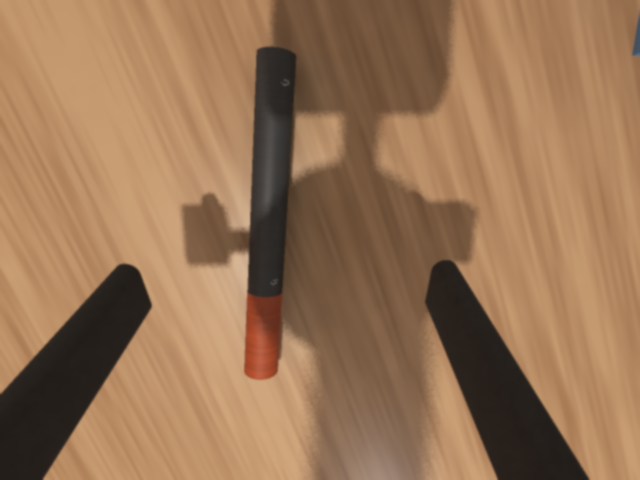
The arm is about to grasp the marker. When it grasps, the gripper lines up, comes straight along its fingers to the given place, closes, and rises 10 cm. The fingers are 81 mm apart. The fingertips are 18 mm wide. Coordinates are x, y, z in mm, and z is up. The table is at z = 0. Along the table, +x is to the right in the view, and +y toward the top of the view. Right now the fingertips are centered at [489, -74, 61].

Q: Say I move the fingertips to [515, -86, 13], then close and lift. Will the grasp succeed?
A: No

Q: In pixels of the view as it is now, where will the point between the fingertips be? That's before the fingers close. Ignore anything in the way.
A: [358, 274]

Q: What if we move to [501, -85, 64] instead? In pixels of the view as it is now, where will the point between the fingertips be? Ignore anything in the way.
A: [330, 326]

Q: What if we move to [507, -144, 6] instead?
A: [337, 384]
